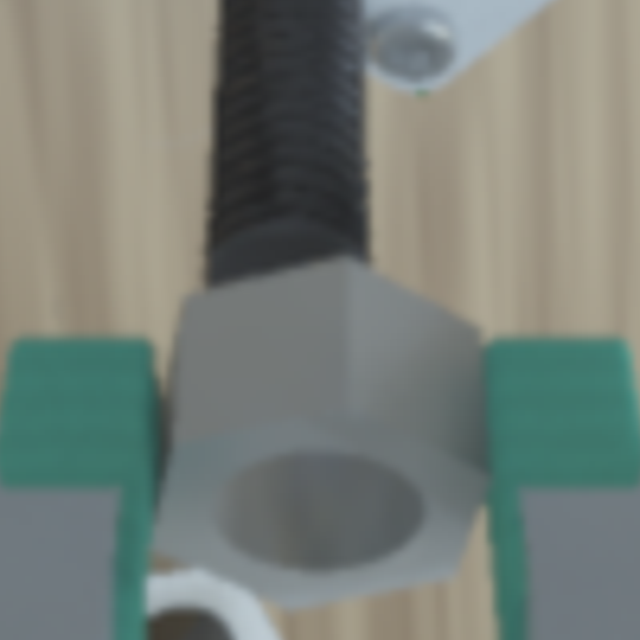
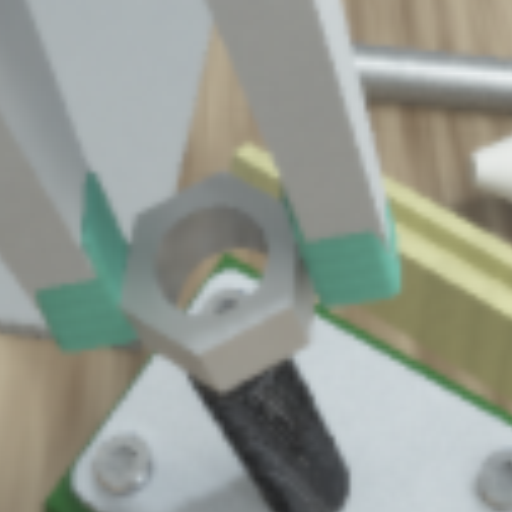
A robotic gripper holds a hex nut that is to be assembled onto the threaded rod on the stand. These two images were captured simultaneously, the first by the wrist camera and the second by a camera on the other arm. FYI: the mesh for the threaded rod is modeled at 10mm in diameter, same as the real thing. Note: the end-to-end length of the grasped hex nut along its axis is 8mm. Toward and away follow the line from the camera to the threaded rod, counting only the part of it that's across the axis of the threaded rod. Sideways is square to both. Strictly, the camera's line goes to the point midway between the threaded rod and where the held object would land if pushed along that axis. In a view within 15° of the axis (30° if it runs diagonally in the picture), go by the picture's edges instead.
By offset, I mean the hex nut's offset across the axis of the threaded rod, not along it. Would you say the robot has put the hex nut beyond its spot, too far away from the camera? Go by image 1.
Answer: No
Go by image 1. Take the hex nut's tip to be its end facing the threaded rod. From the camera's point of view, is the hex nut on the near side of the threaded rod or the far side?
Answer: The near side.
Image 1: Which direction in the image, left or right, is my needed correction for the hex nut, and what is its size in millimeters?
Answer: Left, 1.8 mm
